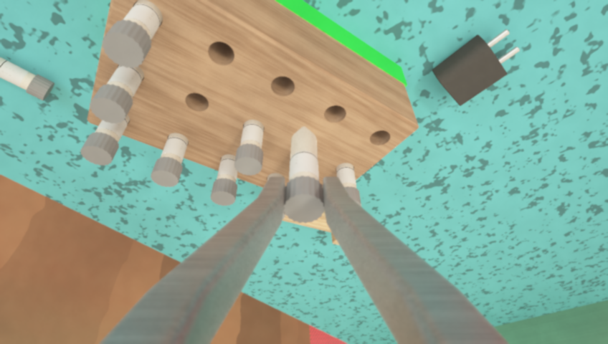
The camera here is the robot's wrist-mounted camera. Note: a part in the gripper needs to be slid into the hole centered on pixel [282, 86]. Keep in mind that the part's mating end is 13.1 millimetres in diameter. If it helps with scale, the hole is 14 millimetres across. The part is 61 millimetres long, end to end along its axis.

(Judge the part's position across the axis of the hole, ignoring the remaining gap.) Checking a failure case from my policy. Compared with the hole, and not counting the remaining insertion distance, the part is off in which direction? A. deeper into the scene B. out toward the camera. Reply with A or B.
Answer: A
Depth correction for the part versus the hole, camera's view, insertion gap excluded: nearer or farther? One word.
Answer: nearer
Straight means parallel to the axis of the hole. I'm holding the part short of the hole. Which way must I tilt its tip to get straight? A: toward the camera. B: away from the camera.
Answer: A
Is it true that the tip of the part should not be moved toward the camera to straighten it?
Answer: No
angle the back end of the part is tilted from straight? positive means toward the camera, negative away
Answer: +11°
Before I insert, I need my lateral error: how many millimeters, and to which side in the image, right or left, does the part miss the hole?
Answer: 13 mm, right
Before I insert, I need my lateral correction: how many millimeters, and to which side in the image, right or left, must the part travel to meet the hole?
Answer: 13 mm, left
